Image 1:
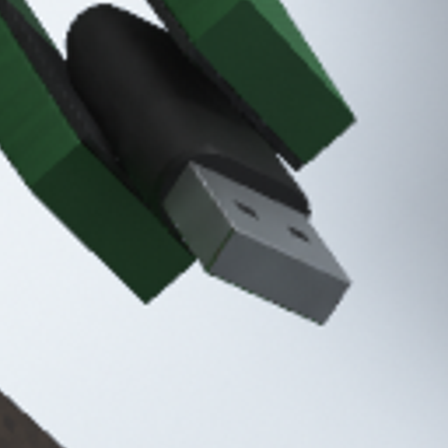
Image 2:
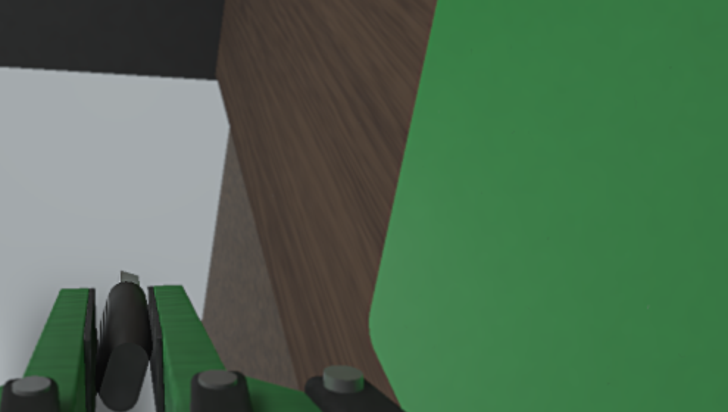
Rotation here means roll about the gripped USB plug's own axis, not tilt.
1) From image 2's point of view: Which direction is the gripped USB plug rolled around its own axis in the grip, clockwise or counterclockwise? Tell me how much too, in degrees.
clockwise, 18°
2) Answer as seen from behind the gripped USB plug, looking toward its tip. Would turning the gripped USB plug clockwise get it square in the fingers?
no
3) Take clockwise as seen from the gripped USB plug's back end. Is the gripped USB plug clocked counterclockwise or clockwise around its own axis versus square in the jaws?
clockwise
